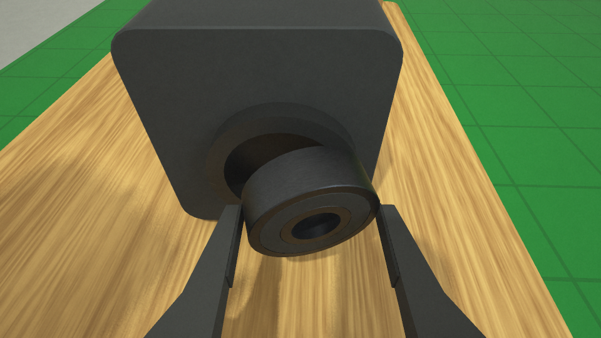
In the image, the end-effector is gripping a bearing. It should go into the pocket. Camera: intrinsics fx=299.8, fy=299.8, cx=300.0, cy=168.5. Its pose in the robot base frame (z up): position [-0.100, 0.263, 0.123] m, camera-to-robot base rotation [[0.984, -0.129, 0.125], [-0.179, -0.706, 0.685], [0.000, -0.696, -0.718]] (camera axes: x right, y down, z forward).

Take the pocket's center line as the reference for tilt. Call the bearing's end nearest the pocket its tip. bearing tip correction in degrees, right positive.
15
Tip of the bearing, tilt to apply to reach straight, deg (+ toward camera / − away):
-6°
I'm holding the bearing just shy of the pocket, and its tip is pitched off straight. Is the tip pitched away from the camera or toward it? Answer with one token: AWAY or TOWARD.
TOWARD
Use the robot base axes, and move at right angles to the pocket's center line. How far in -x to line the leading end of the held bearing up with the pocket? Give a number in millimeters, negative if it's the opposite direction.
7.4
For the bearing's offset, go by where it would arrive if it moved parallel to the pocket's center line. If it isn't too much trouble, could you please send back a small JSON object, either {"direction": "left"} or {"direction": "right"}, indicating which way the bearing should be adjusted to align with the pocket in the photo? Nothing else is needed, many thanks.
{"direction": "left"}
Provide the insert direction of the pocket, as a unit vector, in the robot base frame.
[0.18, 0.98, 0.00]
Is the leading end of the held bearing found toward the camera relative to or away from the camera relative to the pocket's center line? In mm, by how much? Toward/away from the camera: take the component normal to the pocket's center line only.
toward, 3.6 mm
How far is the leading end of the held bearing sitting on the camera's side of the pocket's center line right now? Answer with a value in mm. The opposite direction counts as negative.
3.6
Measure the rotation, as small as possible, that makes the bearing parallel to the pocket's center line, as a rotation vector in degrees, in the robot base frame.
[-6, 1, -15]
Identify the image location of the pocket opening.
x=283, y=178
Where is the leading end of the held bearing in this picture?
x=303, y=189
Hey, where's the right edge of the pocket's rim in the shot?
x=341, y=179
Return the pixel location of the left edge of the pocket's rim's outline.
x=224, y=177
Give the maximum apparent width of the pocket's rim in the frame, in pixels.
118 px
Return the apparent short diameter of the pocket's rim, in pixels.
79 px
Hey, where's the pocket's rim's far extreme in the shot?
x=283, y=212
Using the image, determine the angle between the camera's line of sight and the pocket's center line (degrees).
48°
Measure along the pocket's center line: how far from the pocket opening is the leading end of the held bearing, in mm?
8.0 mm
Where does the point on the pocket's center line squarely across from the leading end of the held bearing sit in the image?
x=282, y=195
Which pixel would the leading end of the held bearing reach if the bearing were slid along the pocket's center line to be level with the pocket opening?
x=303, y=172
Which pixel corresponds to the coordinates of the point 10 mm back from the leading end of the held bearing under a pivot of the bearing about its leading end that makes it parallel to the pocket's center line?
x=304, y=213
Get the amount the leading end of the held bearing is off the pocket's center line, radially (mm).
8.2 mm
